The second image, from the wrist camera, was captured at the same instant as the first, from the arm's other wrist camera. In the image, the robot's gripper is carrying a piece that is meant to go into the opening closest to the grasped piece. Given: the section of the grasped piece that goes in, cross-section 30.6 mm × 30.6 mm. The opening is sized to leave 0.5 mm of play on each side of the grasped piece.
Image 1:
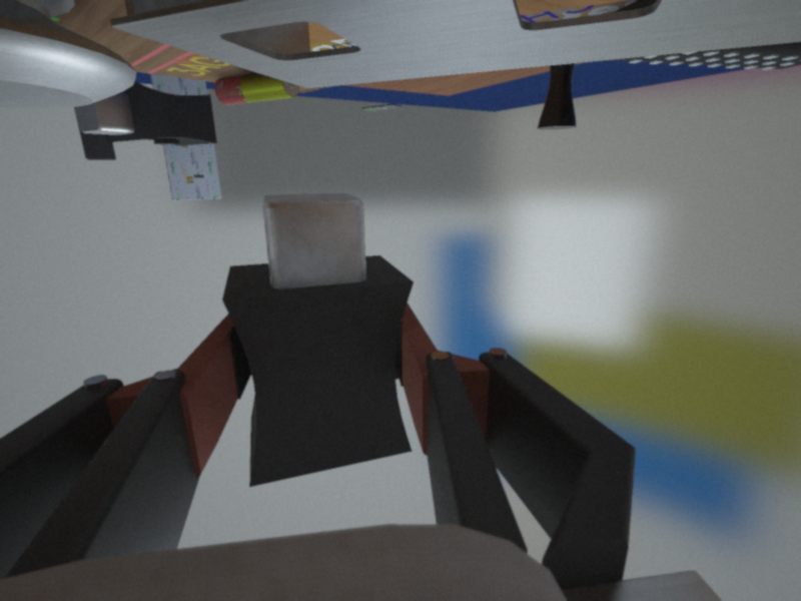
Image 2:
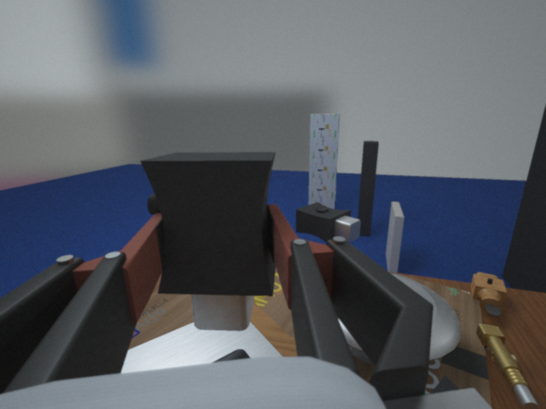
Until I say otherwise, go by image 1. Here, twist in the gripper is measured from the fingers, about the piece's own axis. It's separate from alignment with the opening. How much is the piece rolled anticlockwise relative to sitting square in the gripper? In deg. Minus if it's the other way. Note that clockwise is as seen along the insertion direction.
-11

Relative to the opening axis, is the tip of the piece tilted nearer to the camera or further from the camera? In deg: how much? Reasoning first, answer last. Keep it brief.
If it were straight, the piece would be seen about 93° from end-on
It's seen about 95° from end-on
Its tail end leans 95 - 93 = 2° further from the camera, so its tip points nearer to the camera
Answer: 2° nearer

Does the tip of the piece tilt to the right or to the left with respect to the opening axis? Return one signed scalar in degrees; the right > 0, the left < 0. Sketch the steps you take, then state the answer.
Tip at [310, 197]
50 mm back along its center line: [320, 336]
If it were straight, that would be at [321, 338]
The difference has a component of 1.1 px to the left
At about 2.78 px/mm, that's 1.1 / 2.78 = 0.4 mm
Its tail end leans asin(0.4 / 50) = 0° that way
Answer: 0
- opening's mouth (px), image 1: [294, 44]
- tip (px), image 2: [226, 313]
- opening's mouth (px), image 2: [232, 373]
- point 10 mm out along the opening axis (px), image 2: [231, 361]
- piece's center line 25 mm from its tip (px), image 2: [223, 275]
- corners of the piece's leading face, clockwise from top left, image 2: [208, 298], [253, 299], [247, 331], [194, 329]
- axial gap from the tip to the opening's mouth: 43.9 mm
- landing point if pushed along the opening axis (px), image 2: [230, 371]
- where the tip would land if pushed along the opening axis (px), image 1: [298, 45]

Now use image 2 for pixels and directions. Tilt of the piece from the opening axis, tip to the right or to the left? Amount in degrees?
1° left
